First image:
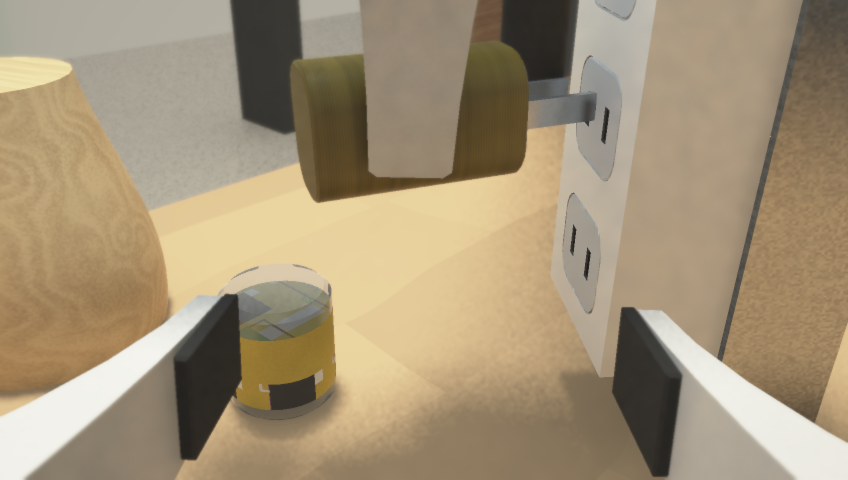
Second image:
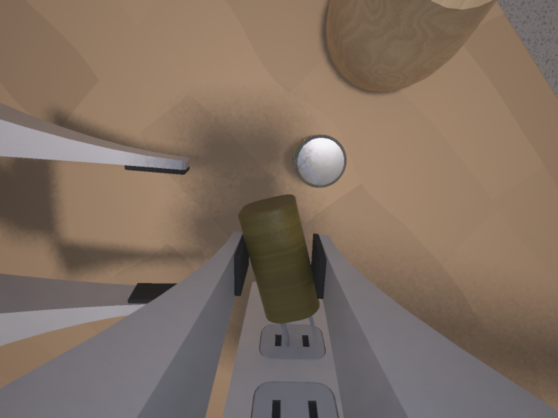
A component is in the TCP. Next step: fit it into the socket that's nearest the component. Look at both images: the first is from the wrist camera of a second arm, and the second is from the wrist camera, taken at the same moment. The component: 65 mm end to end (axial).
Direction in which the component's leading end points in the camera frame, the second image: [0.23, 0.95, 0.20]
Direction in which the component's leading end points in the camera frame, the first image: [0.95, -0.16, 0.28]
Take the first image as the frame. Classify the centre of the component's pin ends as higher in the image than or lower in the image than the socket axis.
Higher
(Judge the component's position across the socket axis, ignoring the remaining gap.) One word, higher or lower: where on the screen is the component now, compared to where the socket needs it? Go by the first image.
higher
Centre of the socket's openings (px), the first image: (596, 116)
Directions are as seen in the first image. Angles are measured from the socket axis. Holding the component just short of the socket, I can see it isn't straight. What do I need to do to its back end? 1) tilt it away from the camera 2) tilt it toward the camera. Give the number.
1
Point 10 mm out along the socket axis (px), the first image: (553, 117)
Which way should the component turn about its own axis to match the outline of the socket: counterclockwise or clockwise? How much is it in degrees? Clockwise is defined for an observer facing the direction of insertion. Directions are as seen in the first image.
0°
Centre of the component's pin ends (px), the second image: (301, 340)
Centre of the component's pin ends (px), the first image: (580, 98)
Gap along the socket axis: 2.8 mm
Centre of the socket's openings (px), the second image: (291, 340)
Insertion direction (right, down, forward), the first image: [1.00, -0.03, 0.08]
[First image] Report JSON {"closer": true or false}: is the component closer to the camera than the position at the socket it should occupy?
{"closer": false}
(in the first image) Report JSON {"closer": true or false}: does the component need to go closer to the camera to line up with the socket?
{"closer": true}
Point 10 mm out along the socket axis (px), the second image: (292, 321)
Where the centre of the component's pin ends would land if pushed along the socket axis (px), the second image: (301, 345)
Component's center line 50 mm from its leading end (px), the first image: (371, 124)
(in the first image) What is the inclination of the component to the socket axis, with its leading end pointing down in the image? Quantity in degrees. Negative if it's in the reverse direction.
-6
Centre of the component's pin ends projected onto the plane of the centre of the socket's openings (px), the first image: (592, 98)
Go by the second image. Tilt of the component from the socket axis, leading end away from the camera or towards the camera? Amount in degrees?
Towards, 1°
